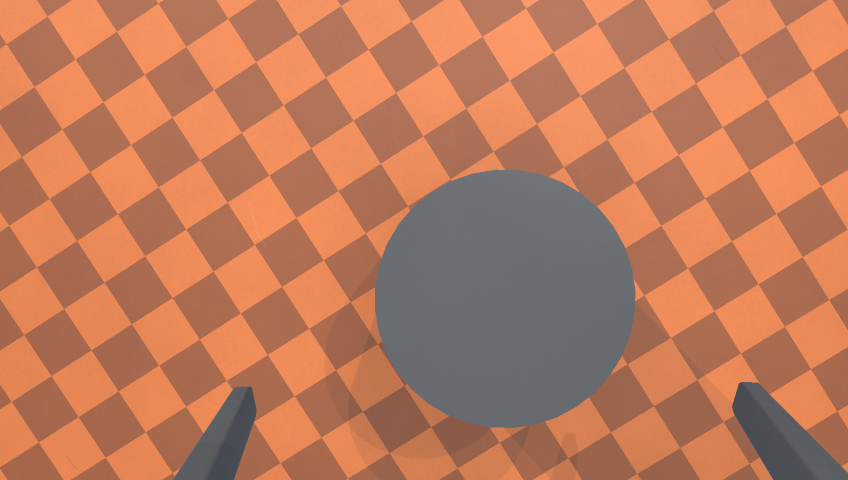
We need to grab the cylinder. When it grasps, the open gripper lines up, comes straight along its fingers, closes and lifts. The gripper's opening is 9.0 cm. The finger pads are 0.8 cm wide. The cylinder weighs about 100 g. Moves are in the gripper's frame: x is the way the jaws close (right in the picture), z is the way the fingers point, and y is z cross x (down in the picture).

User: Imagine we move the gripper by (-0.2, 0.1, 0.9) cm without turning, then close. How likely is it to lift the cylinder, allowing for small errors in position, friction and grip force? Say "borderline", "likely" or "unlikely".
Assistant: borderline
